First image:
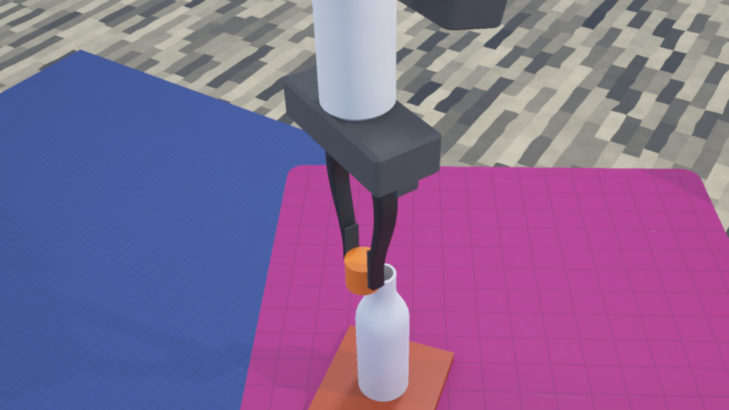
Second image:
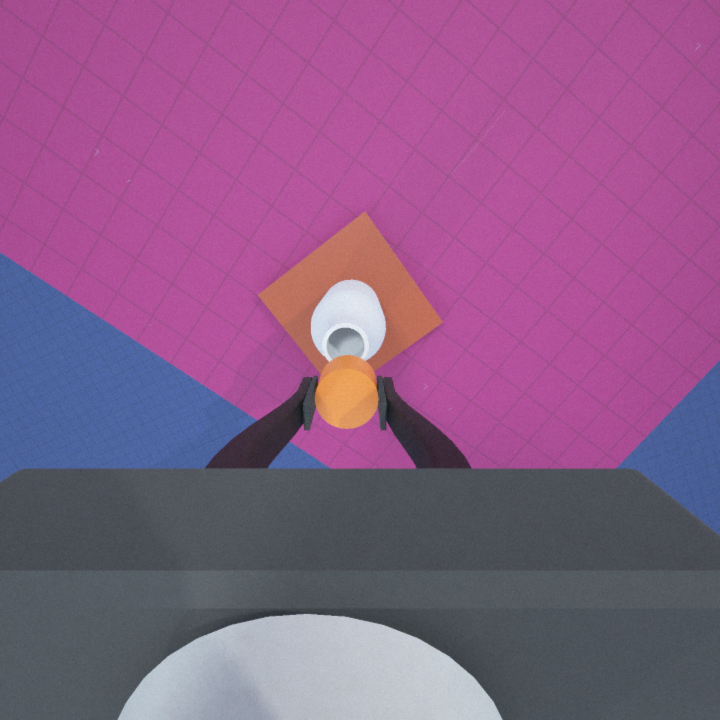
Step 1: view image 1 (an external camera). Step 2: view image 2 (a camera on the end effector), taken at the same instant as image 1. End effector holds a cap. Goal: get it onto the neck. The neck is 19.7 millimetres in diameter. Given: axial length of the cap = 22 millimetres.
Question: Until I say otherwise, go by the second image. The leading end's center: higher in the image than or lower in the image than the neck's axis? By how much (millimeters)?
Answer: 15.7 mm lower
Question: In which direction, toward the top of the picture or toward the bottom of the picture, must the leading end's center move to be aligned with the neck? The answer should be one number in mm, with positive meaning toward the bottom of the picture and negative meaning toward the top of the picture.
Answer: -15.7
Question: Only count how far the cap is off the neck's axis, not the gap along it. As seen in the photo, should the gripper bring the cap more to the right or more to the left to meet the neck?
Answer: It should bring it more to the left.
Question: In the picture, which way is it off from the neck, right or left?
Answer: right
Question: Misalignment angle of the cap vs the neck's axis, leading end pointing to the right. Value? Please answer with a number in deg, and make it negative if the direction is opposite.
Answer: 0.0
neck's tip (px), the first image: [381, 272]
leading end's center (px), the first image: [363, 282]
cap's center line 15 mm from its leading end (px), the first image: [362, 266]
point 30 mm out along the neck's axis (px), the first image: [381, 240]
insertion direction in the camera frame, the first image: [0.02, 0.77, 0.64]
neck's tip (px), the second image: [345, 346]
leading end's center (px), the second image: [348, 382]
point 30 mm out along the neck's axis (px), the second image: [342, 364]
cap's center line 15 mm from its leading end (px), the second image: [347, 393]
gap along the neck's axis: 0.2 mm
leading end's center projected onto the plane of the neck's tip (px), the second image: [348, 382]
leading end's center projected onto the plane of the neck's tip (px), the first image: [363, 283]
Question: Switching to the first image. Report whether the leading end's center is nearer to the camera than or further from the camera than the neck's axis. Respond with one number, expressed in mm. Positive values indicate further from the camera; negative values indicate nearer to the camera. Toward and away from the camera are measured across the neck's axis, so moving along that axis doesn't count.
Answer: -9.4
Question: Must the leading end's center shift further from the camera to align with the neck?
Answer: yes
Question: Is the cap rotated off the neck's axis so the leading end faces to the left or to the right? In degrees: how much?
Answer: 0.0°
